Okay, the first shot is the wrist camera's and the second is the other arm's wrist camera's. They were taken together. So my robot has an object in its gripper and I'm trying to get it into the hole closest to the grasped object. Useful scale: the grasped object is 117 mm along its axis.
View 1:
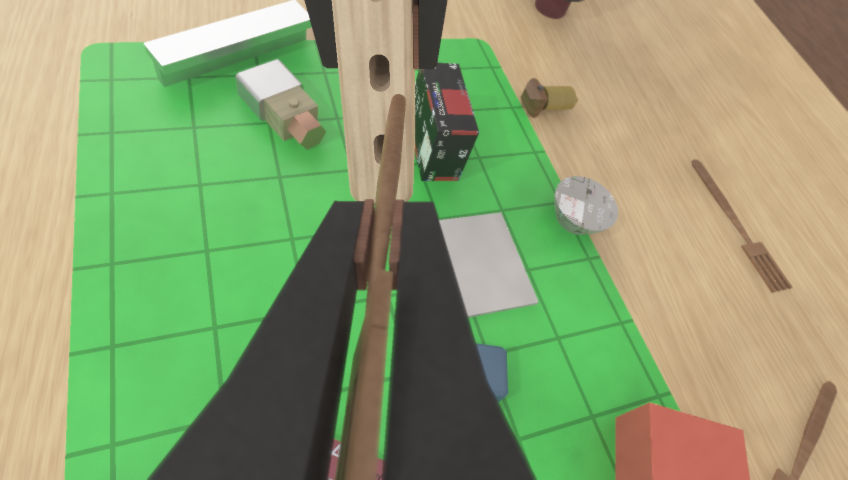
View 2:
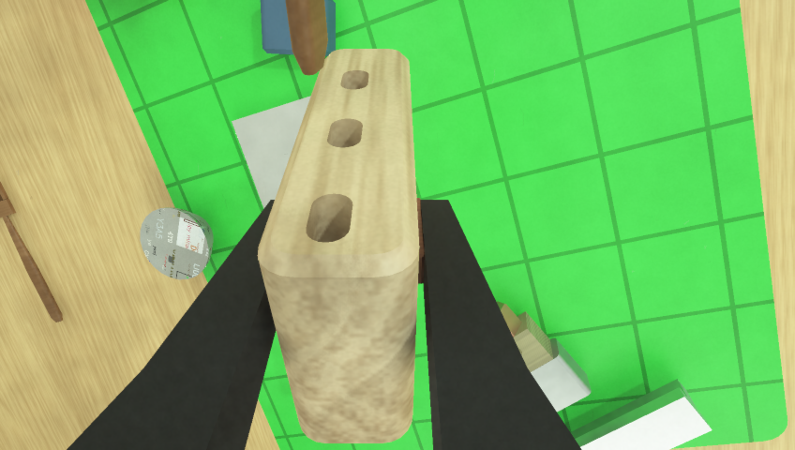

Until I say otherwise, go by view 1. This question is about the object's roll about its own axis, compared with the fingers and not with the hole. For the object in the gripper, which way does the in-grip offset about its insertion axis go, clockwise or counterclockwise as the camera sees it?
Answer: clockwise
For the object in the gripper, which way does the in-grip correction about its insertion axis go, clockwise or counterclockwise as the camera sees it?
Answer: counterclockwise
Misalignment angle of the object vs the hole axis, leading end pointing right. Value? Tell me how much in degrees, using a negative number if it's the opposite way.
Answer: 0
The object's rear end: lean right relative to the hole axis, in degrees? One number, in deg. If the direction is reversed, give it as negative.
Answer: 0
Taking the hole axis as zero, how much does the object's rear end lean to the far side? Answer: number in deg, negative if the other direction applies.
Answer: 0
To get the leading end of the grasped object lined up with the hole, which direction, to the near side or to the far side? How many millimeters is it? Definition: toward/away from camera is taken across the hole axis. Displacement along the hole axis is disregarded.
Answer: 3.9 mm to the near side
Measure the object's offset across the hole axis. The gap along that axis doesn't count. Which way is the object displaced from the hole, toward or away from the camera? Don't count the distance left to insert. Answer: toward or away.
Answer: away
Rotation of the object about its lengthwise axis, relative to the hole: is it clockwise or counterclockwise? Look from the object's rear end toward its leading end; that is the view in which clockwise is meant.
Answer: Clockwise
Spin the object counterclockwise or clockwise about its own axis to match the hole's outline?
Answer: Counterclockwise
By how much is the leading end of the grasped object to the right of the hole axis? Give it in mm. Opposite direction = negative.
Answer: +6.1
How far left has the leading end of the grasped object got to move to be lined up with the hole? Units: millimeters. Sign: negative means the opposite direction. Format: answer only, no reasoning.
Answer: +6.1
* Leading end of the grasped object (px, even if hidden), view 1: [397, 103]
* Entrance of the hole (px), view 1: [379, 73]
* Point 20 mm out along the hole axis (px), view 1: [373, 101]
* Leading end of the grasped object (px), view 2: [313, 69]
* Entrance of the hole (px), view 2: [345, 132]
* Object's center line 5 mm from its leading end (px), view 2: [309, 38]
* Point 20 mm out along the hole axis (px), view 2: [335, 6]
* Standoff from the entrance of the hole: 9.0 mm
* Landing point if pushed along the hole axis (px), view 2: [318, 119]
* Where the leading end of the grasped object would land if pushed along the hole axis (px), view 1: [398, 91]
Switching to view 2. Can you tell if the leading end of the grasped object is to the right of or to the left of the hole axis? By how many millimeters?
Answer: 4.4 mm left
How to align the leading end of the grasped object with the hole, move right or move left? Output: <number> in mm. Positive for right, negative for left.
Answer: +4.4
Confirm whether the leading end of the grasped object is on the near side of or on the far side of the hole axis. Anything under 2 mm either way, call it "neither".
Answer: Far side
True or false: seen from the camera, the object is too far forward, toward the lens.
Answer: False
